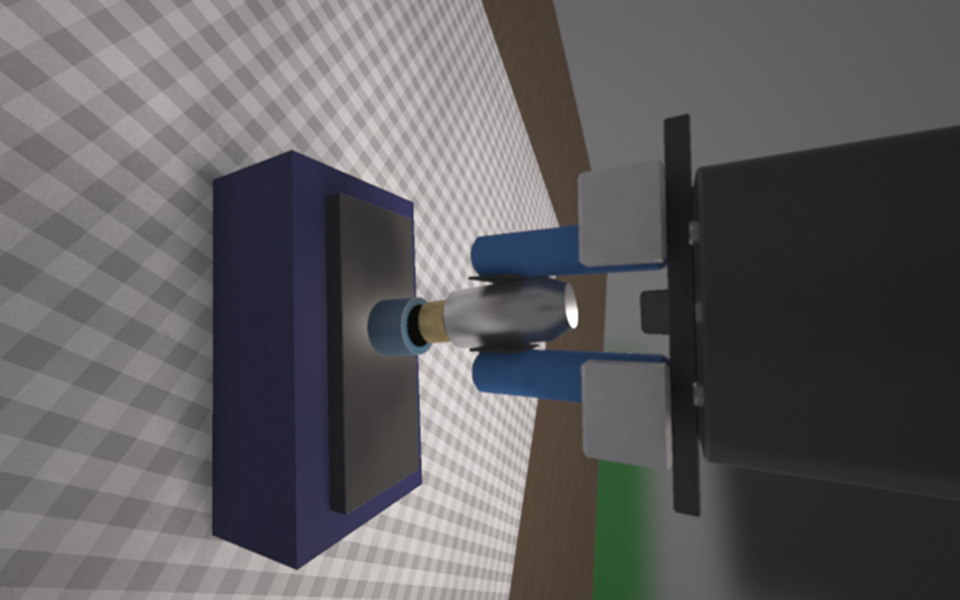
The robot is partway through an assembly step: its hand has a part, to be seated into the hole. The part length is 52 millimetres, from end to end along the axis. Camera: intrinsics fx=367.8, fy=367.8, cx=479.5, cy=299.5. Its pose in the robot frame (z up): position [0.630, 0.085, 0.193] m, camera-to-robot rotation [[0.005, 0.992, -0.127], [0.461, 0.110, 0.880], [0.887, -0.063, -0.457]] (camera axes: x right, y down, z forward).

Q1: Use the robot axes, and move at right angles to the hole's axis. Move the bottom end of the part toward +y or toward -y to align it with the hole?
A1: -y
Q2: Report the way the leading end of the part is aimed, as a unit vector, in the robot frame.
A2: [0.07, 0.01, -1.00]
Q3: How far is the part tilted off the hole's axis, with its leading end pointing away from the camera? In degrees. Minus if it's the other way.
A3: 0
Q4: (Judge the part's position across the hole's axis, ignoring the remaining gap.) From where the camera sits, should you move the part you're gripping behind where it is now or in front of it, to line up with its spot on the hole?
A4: In front
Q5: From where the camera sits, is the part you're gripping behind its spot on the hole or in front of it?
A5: Behind
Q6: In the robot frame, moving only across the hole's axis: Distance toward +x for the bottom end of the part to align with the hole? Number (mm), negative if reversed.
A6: 1
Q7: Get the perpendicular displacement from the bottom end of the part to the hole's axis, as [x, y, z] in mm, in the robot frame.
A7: [1.0, -3.3, 0.0]
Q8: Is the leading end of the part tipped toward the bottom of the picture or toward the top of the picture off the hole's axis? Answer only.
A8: down
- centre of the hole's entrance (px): [420, 325]
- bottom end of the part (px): [426, 323]
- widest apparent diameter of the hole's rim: 44 px
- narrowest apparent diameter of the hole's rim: 26 px
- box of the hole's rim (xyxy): [406, 304, 432, 347]
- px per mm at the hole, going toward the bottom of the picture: 2.9
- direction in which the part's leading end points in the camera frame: [-0.88, 0.13, 0.46]
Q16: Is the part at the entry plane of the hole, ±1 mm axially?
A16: yes
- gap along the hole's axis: 1 mm
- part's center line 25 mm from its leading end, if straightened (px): [489, 320]
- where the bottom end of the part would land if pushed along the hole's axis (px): [425, 323]
